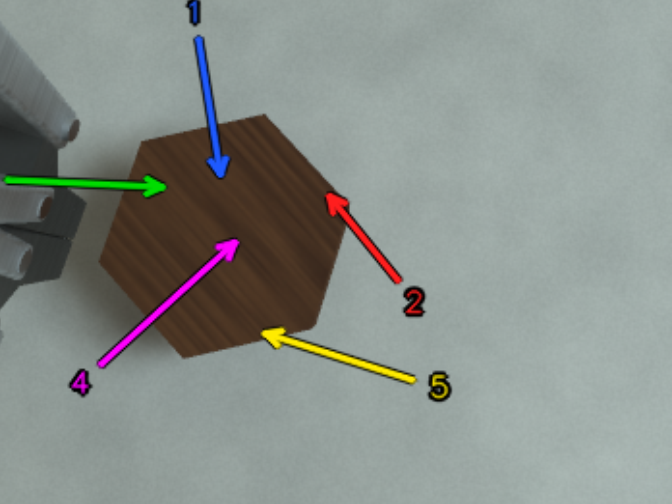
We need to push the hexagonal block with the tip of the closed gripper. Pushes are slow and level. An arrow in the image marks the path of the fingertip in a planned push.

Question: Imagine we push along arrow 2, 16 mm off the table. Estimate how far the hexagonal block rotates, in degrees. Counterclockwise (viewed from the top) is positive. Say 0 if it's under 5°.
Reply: 14

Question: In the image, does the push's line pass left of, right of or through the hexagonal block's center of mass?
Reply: Right of it

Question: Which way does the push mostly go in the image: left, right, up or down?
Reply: up

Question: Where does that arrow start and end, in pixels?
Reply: From [398, 280] to [329, 195]
